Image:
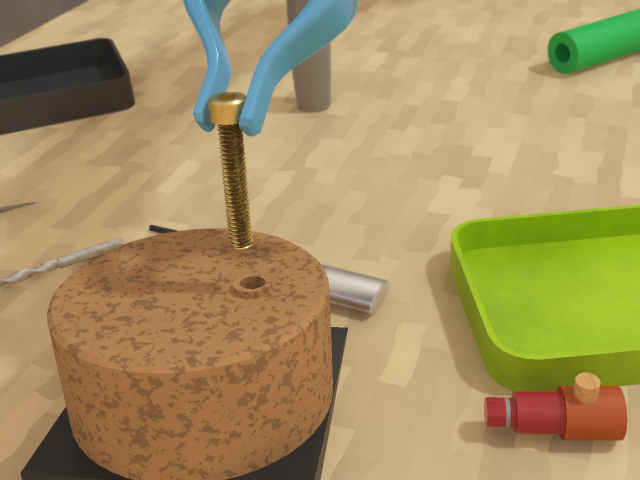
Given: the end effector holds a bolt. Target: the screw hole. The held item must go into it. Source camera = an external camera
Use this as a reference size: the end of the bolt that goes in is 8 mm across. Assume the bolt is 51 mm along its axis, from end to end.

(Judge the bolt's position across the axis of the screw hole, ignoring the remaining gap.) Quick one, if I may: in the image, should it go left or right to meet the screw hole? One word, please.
right

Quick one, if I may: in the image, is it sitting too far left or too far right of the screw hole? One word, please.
left
